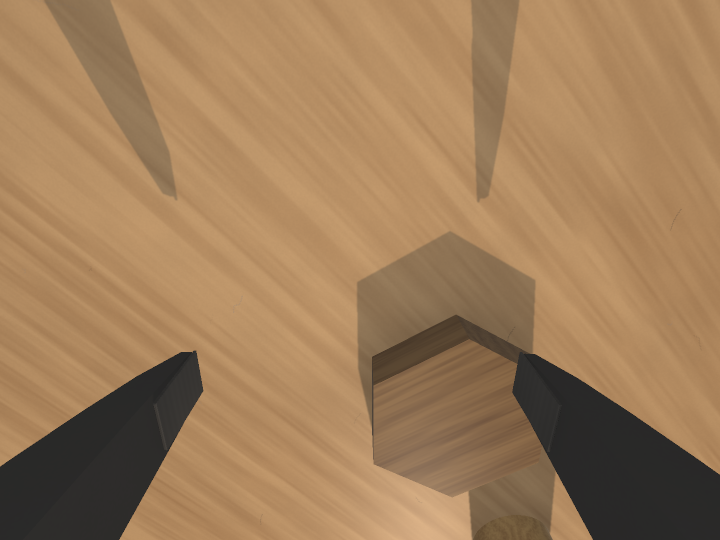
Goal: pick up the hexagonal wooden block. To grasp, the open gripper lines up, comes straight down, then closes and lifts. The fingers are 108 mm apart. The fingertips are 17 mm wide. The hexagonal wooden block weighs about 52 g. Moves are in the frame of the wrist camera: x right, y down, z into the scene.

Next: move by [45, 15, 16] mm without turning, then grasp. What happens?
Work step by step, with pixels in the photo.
Open fingertips: [336, 398] and [615, 399]
Their height above the table: 23 mm
Way in: clear.
Between the pads: nothing. They close 4 mm short of it.
Answer: The fingers miss it, and close on air.
